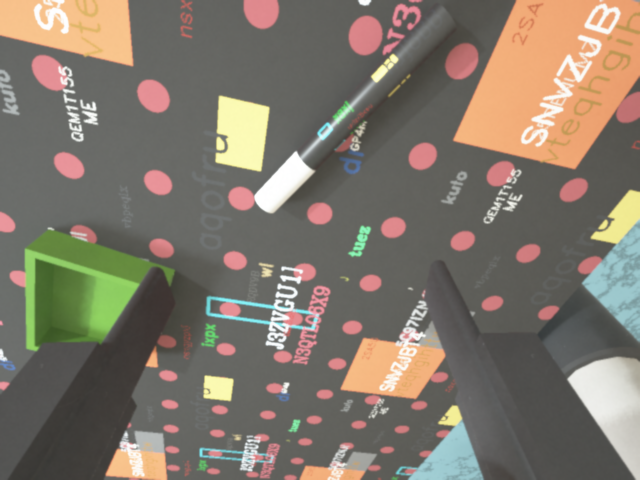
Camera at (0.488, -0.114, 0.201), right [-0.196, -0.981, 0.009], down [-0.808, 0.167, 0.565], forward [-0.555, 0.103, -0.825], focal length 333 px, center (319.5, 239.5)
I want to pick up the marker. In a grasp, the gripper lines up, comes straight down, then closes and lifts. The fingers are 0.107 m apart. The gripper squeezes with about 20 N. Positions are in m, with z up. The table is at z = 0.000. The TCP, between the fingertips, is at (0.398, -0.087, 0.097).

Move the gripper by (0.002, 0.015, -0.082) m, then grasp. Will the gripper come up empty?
Yes
